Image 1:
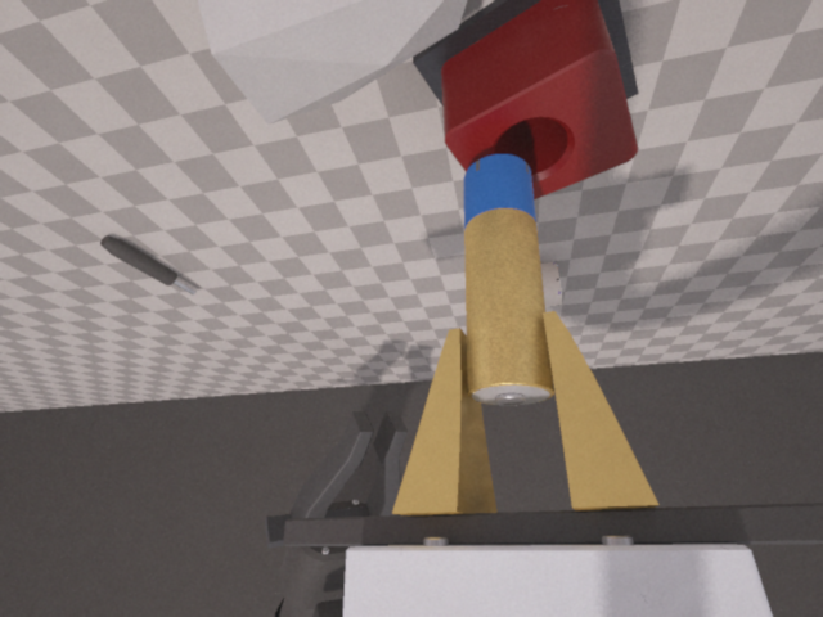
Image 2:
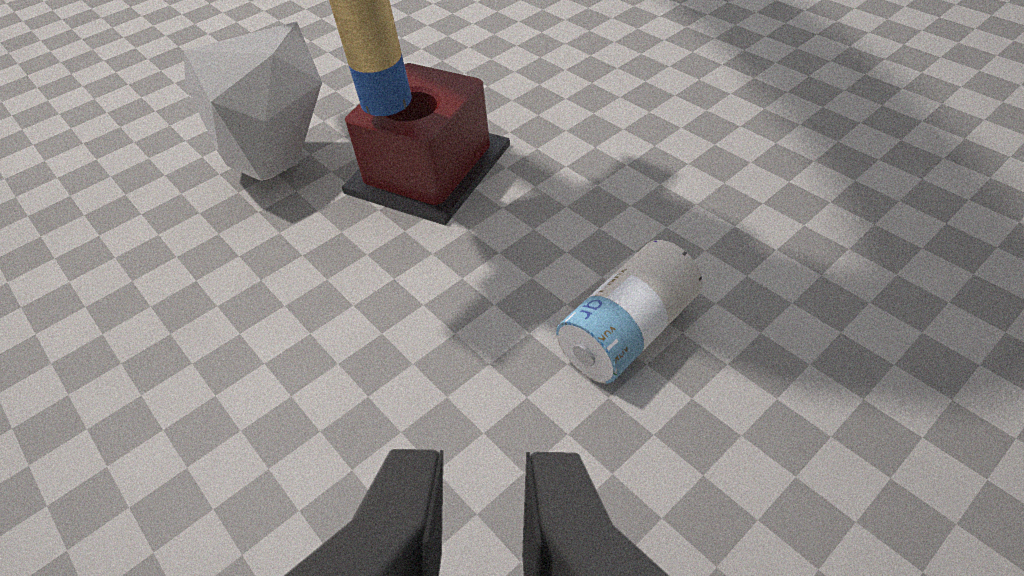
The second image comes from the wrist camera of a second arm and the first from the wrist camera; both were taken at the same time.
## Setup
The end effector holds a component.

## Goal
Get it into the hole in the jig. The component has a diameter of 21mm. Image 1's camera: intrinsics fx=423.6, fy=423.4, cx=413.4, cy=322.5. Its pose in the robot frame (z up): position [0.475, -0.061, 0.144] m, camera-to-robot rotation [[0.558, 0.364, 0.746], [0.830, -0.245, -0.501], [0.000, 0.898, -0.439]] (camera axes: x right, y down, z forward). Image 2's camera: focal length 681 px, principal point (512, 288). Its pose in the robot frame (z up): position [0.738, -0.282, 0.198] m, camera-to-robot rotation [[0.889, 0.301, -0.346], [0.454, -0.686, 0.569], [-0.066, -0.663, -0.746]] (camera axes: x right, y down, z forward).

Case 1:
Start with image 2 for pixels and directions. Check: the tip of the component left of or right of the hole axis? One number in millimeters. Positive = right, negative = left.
-9.3
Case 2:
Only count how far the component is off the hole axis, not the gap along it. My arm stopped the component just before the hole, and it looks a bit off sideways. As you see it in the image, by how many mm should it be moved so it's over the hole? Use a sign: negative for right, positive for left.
-9.3 mm
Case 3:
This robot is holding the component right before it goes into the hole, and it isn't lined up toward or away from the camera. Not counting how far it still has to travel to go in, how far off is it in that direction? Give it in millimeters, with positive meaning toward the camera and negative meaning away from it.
+6.5 mm
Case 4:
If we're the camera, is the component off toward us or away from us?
toward us
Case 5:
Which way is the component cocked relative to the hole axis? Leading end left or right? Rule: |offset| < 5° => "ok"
ok
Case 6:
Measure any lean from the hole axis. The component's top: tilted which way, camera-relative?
Toward the camera.
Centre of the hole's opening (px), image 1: (531, 152)
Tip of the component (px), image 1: (496, 178)
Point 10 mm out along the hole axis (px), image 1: (535, 176)
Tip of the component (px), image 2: (386, 100)
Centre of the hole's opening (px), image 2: (409, 103)
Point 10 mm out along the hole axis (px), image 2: (405, 82)
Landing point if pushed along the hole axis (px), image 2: (389, 115)
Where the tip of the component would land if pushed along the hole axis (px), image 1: (494, 162)
